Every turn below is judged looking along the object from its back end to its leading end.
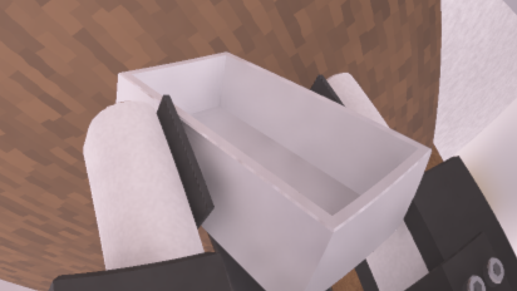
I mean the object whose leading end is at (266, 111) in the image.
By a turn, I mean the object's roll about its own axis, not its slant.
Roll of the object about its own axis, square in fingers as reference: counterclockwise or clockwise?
Clockwise
